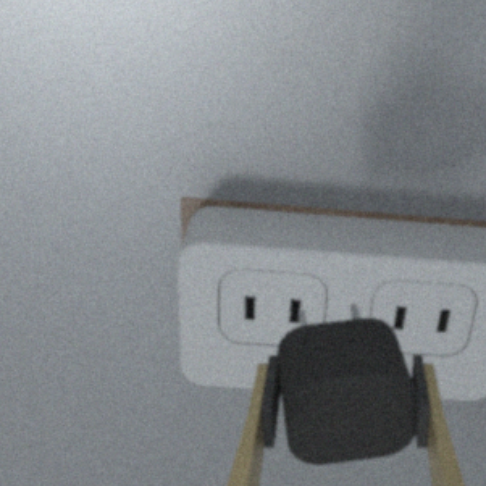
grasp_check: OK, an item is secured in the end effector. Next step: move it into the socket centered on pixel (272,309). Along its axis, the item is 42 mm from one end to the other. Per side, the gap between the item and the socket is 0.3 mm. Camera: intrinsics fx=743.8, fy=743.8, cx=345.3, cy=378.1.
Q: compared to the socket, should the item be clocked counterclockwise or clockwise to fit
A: clockwise

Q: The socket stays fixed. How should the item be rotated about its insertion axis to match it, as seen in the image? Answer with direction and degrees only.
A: clockwise 9 degrees

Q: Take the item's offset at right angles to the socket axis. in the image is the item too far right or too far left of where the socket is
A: too far right

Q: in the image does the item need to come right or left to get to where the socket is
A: left

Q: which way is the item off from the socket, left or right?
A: right

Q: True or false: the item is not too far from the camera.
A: True

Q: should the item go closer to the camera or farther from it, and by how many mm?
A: farther from the camera, 12.4 mm

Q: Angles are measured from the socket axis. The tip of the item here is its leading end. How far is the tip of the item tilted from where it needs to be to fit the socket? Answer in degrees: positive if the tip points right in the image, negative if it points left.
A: -5°
